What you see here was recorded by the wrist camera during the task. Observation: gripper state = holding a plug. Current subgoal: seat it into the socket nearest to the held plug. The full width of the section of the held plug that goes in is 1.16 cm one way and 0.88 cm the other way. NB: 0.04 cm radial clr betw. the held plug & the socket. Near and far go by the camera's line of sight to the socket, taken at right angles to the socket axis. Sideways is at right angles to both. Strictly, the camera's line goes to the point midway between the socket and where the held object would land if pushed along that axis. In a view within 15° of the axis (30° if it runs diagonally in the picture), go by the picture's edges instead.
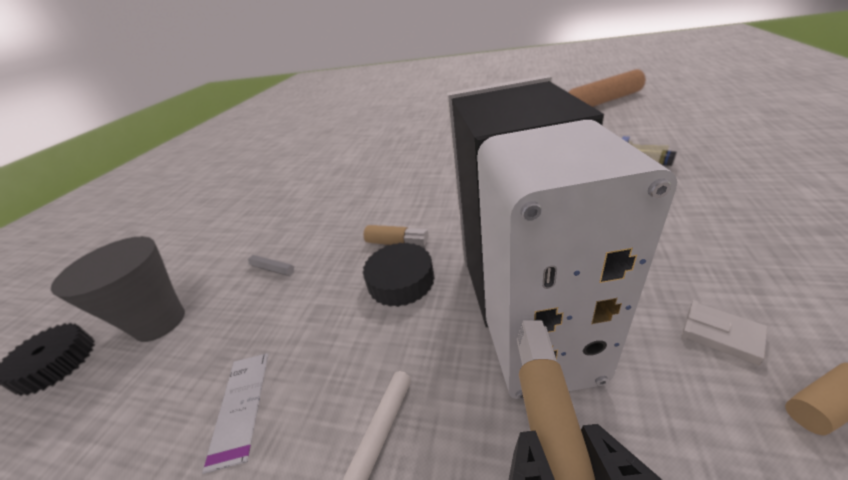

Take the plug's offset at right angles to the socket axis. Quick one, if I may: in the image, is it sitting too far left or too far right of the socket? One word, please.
left
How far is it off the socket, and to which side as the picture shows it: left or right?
6.4 mm to the left
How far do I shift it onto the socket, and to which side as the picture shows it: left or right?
6.4 mm to the right
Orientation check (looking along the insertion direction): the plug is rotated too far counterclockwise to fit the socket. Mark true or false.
False
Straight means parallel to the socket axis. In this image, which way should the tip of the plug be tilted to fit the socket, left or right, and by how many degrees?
Left, 7 degrees
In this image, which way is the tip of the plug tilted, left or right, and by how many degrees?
Right, 7 degrees
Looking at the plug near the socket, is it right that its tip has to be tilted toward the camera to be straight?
No
